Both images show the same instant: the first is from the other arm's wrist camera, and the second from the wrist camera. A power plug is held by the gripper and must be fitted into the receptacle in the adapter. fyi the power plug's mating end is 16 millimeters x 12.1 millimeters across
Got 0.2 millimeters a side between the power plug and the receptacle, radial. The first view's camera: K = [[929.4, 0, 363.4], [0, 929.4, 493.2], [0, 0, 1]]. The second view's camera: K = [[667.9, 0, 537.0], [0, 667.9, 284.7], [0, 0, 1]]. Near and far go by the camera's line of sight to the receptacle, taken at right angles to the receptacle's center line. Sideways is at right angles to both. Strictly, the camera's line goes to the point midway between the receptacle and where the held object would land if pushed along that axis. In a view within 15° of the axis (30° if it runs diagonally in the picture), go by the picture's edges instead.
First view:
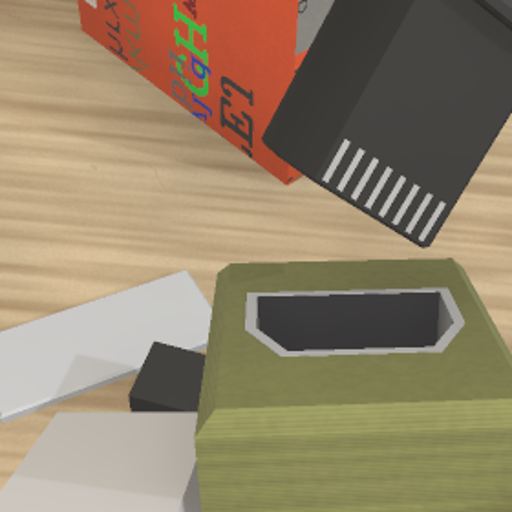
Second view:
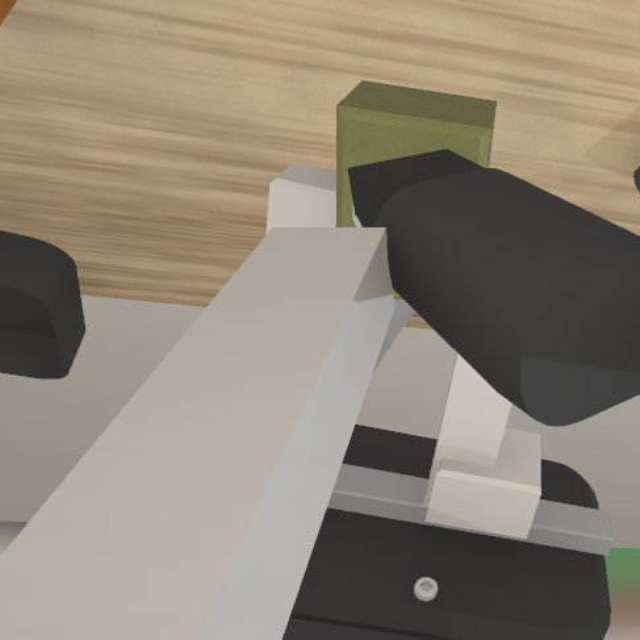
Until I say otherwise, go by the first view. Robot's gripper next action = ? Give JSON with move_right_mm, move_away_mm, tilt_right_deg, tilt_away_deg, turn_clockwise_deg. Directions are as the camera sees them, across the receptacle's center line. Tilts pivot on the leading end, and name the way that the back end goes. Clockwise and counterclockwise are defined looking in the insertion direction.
{"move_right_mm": 0.2, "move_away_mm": -7.5, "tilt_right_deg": -31, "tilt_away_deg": -11, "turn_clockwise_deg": 10}
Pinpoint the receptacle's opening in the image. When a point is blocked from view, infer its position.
(354, 320)
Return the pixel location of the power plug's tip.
(351, 201)
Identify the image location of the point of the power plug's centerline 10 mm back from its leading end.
(413, 93)
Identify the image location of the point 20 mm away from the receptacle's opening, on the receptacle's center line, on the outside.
(354, 58)
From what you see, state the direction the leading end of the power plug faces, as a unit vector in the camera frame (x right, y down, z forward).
[-0.52, 0.80, 0.29]
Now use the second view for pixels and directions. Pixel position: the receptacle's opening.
(406, 218)
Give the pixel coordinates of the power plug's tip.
(402, 195)
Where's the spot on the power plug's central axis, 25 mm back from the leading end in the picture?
(479, 248)
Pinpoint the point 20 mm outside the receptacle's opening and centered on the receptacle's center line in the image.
(383, 274)
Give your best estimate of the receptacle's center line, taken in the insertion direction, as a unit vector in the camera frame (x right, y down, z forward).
[0.00, -0.49, 0.87]
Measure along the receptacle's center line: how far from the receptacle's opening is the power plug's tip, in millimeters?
7.9 mm
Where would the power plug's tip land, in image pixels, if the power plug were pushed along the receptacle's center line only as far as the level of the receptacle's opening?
(411, 177)
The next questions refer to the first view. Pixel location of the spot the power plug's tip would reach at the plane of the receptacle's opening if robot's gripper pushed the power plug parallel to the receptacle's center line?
(351, 289)
